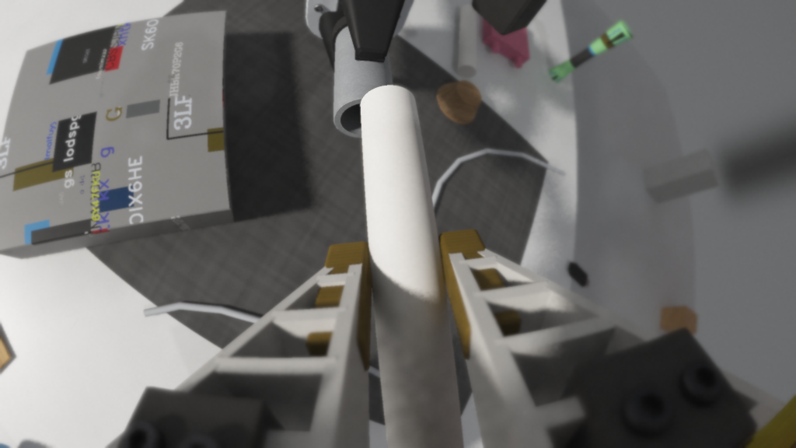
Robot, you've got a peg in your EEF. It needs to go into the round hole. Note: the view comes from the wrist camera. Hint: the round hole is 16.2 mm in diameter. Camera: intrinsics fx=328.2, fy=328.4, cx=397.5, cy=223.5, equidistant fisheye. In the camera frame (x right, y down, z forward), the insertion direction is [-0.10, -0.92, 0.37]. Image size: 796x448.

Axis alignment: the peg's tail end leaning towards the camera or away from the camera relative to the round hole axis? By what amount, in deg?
0.0°
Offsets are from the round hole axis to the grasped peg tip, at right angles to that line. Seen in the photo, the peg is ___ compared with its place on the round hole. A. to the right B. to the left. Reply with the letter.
A
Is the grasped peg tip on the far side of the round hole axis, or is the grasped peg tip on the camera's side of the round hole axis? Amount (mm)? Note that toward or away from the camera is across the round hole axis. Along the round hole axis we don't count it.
12 mm to the camera's side
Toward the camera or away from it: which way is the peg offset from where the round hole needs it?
Toward
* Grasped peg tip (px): (388, 104)
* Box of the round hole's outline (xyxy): [340, 102, 390, 134]
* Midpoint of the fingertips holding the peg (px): (404, 252)
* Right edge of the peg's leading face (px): (415, 102)
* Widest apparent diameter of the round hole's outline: 50 px
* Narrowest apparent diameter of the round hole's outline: 32 px
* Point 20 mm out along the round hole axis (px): (368, 171)
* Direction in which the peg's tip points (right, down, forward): [-0.10, -0.92, 0.37]
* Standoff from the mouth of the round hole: 6 mm
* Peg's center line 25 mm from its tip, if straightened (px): (396, 180)
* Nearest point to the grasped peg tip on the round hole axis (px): (366, 133)
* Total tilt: 0.0°
